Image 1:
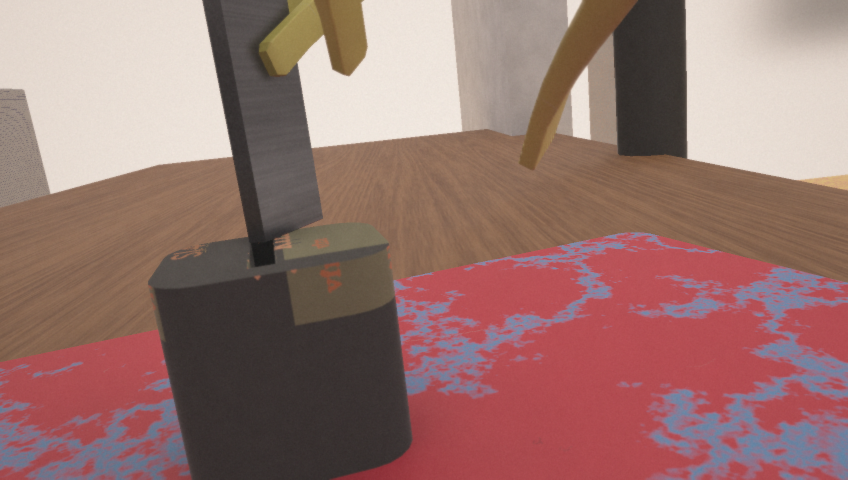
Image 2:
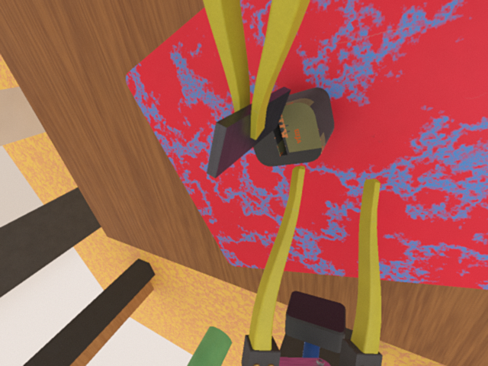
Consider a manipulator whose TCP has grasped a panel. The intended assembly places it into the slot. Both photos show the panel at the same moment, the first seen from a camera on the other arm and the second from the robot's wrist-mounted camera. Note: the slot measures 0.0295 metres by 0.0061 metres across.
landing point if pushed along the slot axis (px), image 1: (289, 230)
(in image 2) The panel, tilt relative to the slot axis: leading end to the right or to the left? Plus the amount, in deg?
right, 1°
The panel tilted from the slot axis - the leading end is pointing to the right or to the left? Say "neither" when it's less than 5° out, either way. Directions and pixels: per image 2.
neither
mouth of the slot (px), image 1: (261, 251)
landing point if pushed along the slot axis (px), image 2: (280, 107)
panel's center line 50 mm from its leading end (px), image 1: (257, 52)
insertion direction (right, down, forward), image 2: [0.46, -0.50, 0.73]
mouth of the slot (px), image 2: (278, 138)
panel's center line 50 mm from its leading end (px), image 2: (248, 130)
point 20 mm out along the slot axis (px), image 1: (248, 173)
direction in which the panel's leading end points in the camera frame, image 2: [0.48, -0.49, 0.73]
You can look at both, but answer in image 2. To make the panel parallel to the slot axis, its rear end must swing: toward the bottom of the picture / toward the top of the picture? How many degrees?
0°
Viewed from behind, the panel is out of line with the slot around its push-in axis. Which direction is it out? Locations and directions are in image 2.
Clockwise
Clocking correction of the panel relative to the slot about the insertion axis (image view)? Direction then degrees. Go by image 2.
CCW 37 deg
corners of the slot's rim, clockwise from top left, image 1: (250, 241), (273, 238), (275, 263), (248, 268)
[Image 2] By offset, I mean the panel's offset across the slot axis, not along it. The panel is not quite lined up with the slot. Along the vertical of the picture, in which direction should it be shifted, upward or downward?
Downward
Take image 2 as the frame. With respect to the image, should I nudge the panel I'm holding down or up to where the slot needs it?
down
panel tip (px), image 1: (288, 230)
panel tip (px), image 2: (280, 107)
